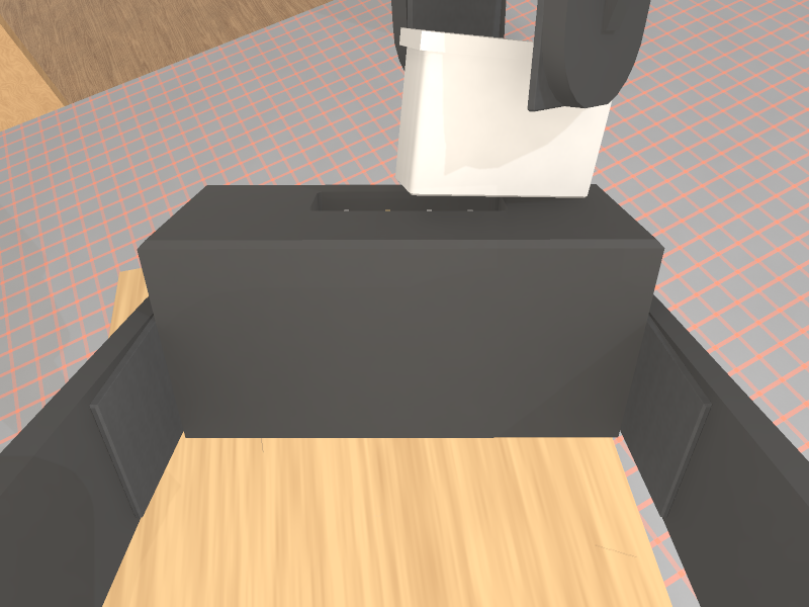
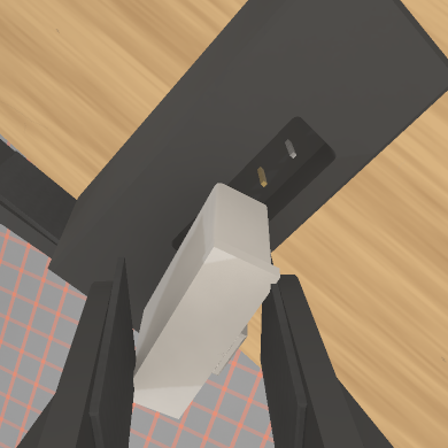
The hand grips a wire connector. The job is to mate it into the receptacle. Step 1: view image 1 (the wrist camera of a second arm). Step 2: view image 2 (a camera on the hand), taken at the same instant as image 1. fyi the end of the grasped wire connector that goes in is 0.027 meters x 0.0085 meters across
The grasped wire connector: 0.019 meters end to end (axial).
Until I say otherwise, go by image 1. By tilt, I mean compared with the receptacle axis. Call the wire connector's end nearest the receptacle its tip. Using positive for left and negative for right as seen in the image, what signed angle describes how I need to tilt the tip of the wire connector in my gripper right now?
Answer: -6°
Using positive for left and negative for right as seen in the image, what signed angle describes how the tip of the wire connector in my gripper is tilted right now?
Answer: 6°
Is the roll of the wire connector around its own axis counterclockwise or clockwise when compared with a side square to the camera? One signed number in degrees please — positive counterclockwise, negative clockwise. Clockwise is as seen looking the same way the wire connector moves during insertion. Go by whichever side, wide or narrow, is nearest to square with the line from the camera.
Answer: 26
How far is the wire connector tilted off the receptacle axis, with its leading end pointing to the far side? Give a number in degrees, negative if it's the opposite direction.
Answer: -1
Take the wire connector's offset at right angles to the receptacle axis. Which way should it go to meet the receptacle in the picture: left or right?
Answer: Left
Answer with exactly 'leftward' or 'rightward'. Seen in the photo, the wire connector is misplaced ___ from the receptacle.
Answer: rightward
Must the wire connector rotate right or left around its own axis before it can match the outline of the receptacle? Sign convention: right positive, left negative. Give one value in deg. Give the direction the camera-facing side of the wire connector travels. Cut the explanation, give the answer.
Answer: -16
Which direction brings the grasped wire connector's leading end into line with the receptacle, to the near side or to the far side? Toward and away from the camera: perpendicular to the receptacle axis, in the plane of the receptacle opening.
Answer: Near side
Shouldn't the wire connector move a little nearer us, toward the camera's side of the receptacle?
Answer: Yes
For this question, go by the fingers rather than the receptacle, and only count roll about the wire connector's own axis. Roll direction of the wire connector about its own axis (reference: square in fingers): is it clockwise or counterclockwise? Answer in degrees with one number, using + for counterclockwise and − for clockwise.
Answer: -28
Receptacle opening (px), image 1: (408, 200)
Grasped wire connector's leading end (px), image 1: (491, 188)
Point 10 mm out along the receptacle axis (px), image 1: (408, 128)
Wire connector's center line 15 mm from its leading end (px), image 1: (511, 76)
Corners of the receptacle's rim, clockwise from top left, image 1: (317, 191), (498, 191), (509, 210), (308, 211)
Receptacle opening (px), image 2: (250, 201)
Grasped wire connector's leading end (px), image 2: (201, 262)
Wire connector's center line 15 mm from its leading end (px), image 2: (196, 322)
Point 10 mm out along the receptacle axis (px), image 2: (255, 230)
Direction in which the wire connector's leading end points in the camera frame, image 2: [0.03, -0.60, 0.80]
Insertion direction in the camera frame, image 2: [-0.03, -0.54, 0.84]
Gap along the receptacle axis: 1.5 mm
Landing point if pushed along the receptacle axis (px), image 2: (201, 257)
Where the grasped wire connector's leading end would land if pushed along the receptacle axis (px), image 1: (490, 198)
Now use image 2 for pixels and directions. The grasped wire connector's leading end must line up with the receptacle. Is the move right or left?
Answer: Right
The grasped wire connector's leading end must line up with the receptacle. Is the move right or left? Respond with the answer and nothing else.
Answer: Right
